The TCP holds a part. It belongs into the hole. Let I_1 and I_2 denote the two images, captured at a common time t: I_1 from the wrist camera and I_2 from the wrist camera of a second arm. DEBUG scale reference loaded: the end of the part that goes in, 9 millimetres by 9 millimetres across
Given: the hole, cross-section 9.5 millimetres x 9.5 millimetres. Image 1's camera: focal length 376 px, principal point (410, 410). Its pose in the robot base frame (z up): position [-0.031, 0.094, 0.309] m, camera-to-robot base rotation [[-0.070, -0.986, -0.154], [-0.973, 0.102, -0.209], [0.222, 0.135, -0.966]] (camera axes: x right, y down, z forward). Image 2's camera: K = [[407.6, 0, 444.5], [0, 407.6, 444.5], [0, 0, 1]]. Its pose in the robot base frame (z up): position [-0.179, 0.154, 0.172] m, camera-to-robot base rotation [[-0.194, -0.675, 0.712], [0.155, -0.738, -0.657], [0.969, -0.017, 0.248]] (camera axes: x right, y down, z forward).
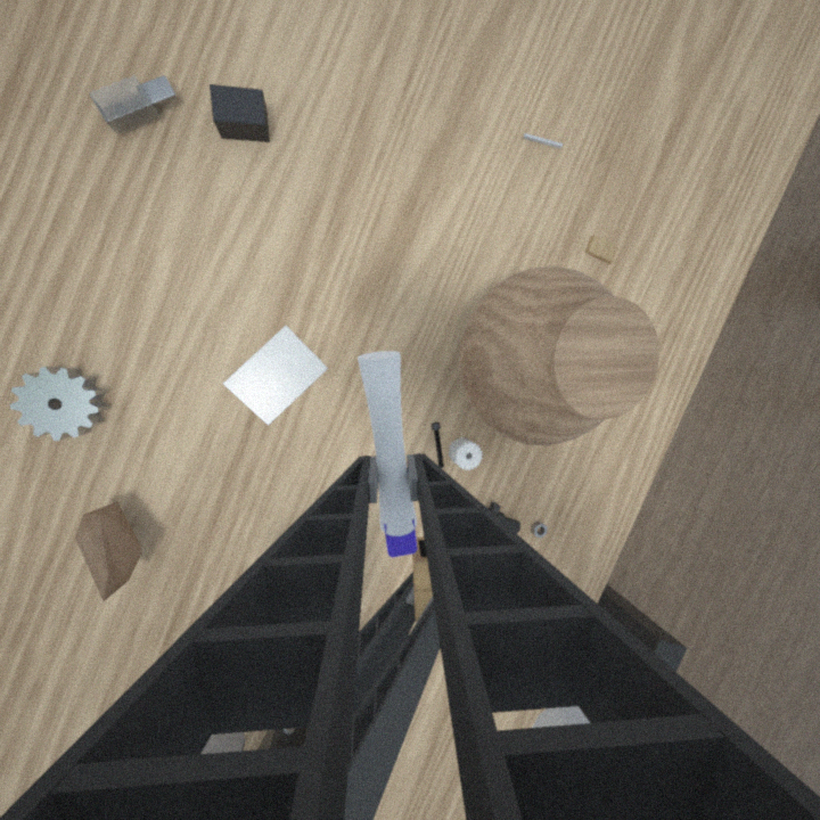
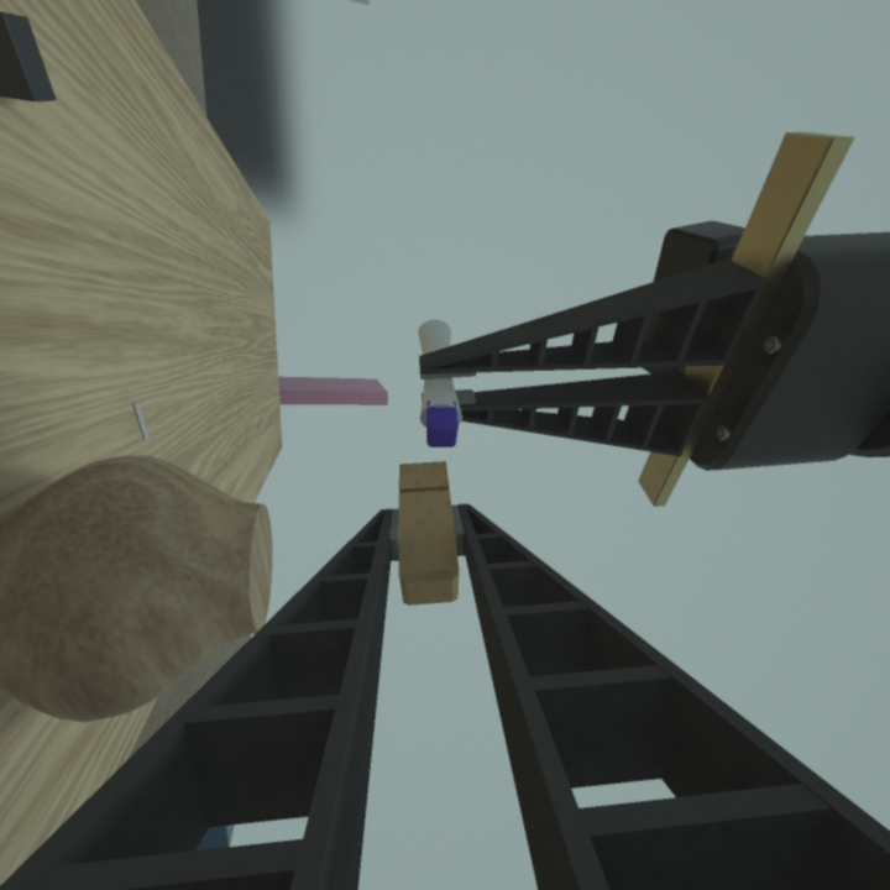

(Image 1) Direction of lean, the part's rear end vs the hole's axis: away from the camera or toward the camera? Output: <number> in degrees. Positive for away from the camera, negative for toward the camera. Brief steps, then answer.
Tip at (401, 547)
50 mm back along its center line: (383, 393)
If it were straight, that would be at (392, 391)
The difference has a component of 1.1 px toward the camera
At about 0.82 px/mm, that's 1.1 / 0.82 = 1.3 mm
Its rear end leans asin(1.3 / 50) = 1° that way, so its tip points away from the camera
Answer: -1
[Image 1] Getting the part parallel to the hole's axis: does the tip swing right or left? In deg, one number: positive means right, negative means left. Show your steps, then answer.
Tip at (401, 547)
50 mm back along its center line: (383, 393)
If it were straight, that would be at (392, 391)
The difference has a component of 9.0 px left
At about 3.63 px/mm, that's 9.0 / 3.63 = 2.5 mm
Its rear end leans asin(2.5 / 50) = 3° that way, so its tip points right
Answer: -3
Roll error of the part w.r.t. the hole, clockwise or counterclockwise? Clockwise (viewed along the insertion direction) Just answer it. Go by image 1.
counterclockwise
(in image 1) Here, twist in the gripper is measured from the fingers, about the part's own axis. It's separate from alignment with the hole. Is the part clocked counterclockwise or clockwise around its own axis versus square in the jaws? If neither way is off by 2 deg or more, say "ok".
counterclockwise
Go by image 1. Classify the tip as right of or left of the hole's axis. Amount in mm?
left, 10.3 mm
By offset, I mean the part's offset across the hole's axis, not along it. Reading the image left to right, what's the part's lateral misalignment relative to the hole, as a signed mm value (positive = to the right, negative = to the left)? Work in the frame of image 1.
-10.3 mm
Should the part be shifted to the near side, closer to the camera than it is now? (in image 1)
No
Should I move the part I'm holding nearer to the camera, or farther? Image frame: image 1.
I should move it farther.
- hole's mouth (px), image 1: (433, 547)
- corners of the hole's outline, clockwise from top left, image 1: (418, 540), (445, 537), (450, 555), (420, 557)
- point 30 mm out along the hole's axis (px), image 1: (430, 464)
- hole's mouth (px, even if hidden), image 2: (423, 477)
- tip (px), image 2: (442, 438)
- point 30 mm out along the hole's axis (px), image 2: (420, 416)
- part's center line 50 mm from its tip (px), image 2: (435, 347)
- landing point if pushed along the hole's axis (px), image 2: (444, 450)
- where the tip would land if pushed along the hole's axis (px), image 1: (402, 562)
